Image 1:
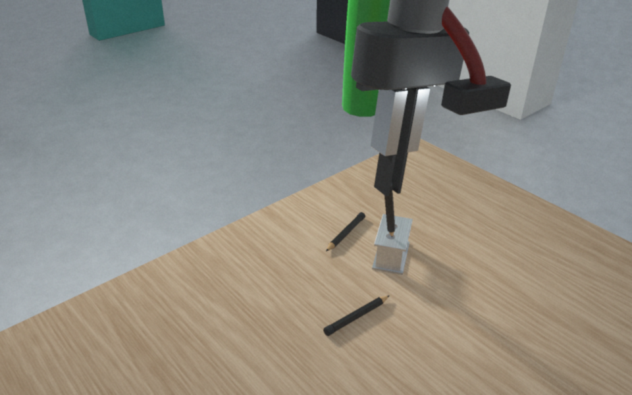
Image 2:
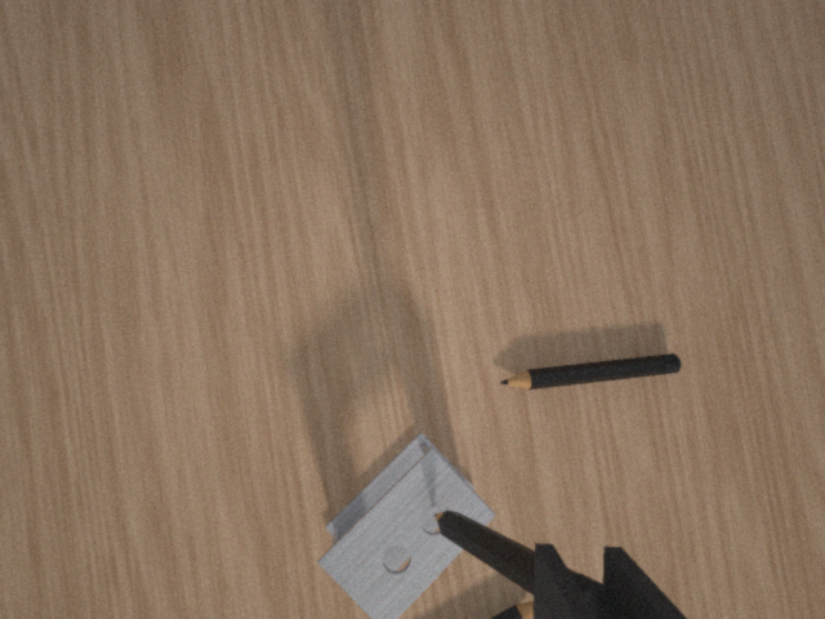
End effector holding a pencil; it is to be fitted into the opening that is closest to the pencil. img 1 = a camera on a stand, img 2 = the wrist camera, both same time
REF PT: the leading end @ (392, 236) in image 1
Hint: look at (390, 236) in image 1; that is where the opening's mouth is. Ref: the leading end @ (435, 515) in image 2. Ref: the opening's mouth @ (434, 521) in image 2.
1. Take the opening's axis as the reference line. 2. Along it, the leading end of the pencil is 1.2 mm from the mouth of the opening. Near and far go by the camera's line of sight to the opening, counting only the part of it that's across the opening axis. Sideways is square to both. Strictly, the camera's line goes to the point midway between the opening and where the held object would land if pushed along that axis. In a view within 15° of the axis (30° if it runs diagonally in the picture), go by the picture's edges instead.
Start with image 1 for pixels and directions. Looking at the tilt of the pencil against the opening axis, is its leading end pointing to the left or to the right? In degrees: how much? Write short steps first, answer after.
Leading end at (392, 236)
50 mm back along its center line: (389, 207)
If it were straight, that would be at (395, 201)
The difference has a component of 5.5 px to the left
At about 0.93 px/mm, that's 5.5 / 0.93 = 5.9 mm
Its rear end leans asin(5.9 / 50) = 7° that way, so its leading end points to the right
Answer: Right, 7°

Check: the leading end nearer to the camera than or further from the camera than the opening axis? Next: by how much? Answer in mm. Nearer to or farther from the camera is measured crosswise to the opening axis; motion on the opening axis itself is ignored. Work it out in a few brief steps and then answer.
Image 1: leading end at (392, 236), opening at (390, 236)
Image 2: leading end at (435, 515), opening at (434, 521)
Let g be the gap along the axis, d the offset away from image 1's camera, and s the offset to the right in image 1
s ≈ 1.6 mm
In image 1 it looks -0.3 mm out along the axis: 0.79 g + 0.62 d = -0.3
In image 2 it looks 1.2 mm across the axis (right is positive): -0.9 d - 0.43 s = 1.2
Solving: g = 1.3 mm, d = -2.1 mm
Answer: Nearer, 2.1 mm

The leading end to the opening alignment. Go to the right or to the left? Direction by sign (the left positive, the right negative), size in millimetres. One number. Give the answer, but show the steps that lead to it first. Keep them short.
Leading end at (392, 236), opening at (390, 236)
Gap along the axis ≈ 1.2 mm
Pushed straight in, it lands at (391, 237)
Its miss has a component of 1.4 px to the right
Scale that way ≈ 0.89 px/mm
Offset = 1.4 / 0.89 = 1.6 mm
Answer: 1.6

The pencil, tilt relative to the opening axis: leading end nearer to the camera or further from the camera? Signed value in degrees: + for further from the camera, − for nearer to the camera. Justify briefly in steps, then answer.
Leading end at (392, 236)
50 mm back along its center line: (389, 207)
If it were straight, that would be at (395, 201)
The difference has a component of 6.1 px nearer to the camera
At about 0.53 px/mm, that's 6.1 / 0.53 = 11.5 mm
Its rear end leans asin(11.5 / 50) = 13° that way, so its leading end points further from the camera
Answer: 13
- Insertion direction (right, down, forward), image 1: [-0.01, 0.82, 0.57]
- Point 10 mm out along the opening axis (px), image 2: (438, 531)
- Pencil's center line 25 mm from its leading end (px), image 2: (464, 532)
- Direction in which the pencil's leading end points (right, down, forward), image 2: [-0.34, 0.16, 0.93]
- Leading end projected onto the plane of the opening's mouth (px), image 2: (434, 513)
